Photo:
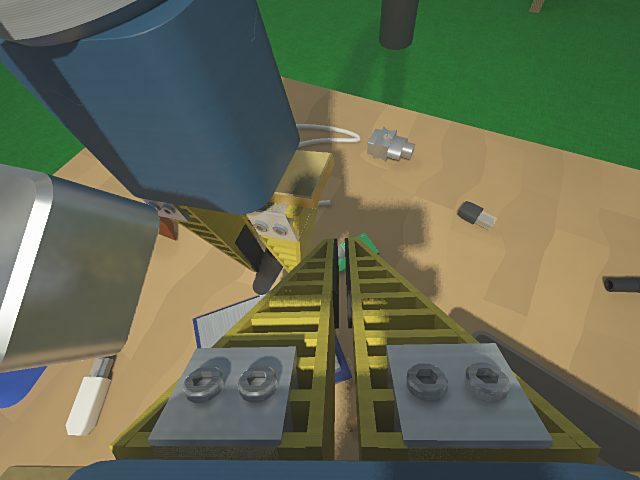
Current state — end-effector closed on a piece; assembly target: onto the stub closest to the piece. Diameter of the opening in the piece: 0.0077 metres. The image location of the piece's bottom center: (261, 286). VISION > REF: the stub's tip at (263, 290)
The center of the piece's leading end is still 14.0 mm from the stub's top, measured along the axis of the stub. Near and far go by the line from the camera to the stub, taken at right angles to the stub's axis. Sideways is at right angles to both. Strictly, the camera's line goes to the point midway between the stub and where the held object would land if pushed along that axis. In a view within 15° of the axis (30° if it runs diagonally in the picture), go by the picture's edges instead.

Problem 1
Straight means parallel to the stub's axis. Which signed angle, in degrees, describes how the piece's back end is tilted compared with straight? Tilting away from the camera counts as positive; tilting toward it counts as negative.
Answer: -15°
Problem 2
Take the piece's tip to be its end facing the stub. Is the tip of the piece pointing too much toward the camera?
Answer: No
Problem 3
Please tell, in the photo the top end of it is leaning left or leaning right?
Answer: right
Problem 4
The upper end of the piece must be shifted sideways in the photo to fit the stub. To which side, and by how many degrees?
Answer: Left, 15°
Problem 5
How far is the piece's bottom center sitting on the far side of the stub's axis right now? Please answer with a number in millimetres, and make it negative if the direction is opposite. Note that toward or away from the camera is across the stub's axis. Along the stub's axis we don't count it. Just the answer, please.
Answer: -3.4
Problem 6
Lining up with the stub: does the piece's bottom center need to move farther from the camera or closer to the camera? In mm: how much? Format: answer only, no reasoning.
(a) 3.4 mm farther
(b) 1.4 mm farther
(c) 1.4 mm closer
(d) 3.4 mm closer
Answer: a
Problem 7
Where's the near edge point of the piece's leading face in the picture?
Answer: (264, 294)
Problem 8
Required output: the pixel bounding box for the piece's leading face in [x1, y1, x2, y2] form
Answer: [252, 277, 270, 295]
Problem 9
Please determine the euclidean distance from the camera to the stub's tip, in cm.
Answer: 24.9 cm
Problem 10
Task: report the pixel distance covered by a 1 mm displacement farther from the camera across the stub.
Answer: 1.3
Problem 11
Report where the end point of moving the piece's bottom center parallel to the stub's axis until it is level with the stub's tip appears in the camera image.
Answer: (265, 294)
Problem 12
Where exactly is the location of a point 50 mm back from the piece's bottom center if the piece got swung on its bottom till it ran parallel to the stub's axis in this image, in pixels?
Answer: (242, 249)
